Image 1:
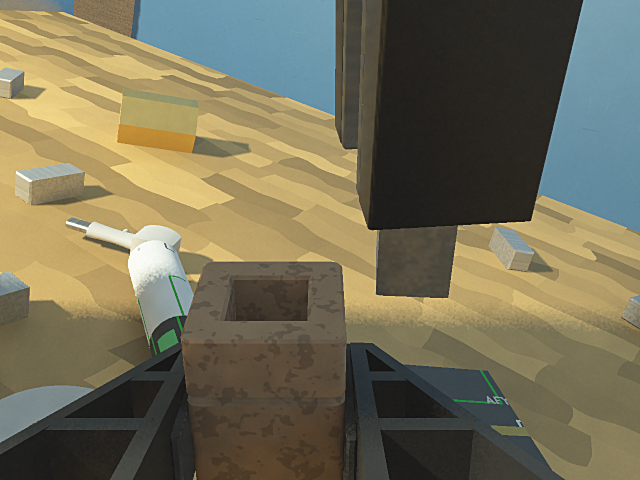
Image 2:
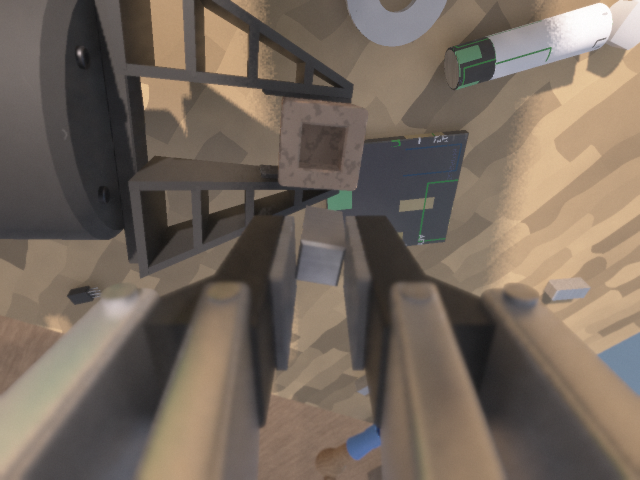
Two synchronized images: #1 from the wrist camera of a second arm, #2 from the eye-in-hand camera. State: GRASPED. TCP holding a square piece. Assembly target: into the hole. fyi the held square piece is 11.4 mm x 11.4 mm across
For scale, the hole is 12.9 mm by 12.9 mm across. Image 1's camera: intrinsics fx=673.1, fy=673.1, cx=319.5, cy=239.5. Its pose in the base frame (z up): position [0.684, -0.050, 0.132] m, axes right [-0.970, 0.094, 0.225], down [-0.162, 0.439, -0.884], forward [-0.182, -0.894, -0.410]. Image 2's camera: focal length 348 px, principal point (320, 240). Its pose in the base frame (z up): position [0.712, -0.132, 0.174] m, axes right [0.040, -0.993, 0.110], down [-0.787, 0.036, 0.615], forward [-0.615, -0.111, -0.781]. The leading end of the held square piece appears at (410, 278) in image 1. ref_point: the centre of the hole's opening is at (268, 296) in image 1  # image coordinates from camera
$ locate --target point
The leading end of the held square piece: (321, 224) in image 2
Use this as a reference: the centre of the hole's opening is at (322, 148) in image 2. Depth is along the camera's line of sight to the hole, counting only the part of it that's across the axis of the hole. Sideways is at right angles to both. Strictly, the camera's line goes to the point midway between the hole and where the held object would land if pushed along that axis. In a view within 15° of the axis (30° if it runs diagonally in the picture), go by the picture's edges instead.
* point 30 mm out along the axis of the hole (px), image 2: (337, 173)

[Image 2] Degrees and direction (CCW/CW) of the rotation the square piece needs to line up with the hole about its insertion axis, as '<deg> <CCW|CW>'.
4 CCW
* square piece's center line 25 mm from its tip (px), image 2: (319, 260)

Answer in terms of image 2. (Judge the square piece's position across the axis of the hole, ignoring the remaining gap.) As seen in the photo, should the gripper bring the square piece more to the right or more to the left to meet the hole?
It should bring it more to the right.
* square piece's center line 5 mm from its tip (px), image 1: (412, 253)

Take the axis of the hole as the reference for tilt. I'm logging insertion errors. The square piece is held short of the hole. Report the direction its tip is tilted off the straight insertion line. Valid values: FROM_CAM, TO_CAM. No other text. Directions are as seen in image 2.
FROM_CAM

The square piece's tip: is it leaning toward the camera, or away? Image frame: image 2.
away

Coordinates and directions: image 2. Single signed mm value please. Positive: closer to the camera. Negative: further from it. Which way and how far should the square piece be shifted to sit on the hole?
21.7

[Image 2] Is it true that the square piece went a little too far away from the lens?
Yes

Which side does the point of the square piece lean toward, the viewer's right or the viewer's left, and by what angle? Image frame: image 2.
The viewer's right, 6°

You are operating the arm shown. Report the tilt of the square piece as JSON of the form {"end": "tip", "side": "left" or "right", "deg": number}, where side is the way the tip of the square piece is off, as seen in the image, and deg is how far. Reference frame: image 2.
{"end": "tip", "side": "right", "deg": 6}

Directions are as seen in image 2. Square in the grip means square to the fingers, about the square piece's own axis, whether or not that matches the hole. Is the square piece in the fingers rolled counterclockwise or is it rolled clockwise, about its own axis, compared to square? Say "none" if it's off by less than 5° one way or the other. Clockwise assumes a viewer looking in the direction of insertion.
clockwise
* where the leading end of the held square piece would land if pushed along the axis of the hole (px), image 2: (320, 221)
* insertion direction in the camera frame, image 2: [-0.11, -0.42, 0.90]
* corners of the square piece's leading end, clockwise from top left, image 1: (380, 259), (437, 262), (442, 298), (380, 295)
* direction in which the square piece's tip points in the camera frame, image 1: [0.00, 0.83, 0.56]
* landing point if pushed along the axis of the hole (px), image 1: (409, 290)
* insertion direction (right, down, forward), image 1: [0.00, 0.89, 0.45]
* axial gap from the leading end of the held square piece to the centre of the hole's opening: 2.4 mm

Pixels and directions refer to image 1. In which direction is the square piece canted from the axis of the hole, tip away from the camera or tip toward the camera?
away

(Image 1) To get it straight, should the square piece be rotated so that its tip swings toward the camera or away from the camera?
Toward the camera
